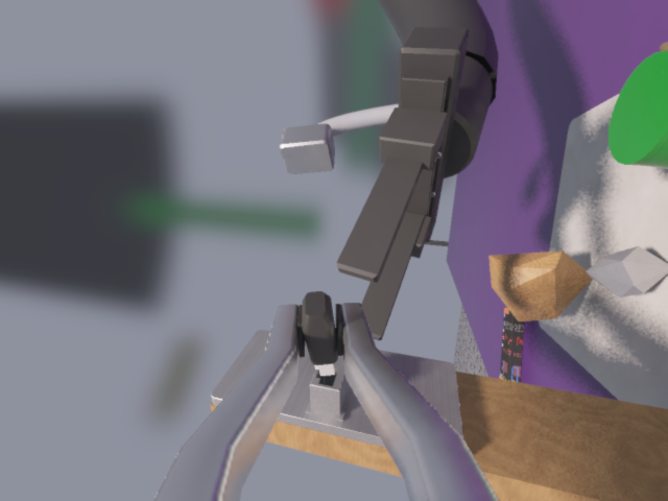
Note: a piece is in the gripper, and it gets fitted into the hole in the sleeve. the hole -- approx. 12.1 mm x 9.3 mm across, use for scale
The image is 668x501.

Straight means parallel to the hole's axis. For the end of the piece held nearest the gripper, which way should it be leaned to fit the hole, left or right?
right

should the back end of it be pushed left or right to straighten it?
right

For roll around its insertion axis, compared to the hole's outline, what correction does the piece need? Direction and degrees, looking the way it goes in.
Clockwise 17°

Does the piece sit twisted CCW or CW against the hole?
It sits twisted 17° CCW.

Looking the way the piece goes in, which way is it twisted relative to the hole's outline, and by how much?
Counterclockwise, 17°

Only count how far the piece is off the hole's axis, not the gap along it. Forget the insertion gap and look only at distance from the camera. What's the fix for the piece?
Move it away from the camera.

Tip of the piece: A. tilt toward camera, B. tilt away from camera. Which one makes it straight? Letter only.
A
